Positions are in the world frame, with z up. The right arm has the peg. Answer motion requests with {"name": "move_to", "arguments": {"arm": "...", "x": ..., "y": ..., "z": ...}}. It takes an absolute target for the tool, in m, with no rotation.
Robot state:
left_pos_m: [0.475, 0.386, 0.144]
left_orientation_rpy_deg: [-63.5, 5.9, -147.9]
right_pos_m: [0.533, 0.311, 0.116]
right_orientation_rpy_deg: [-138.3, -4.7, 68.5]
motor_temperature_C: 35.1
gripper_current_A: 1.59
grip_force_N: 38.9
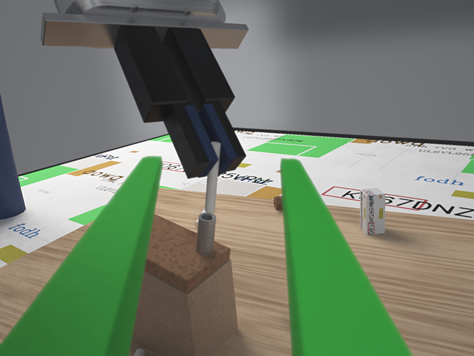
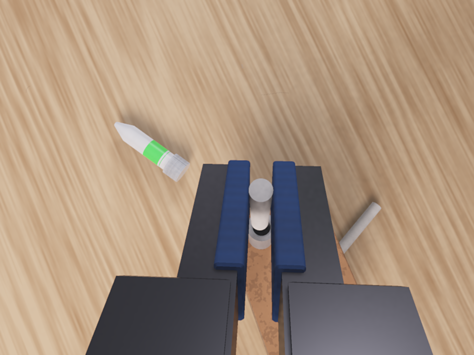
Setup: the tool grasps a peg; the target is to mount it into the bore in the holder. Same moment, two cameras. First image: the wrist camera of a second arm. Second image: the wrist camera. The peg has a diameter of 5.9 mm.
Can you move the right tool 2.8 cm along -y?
{"name": "move_to", "arguments": {"arm": "right", "x": 0.533, "y": 0.283, "z": 0.116}}
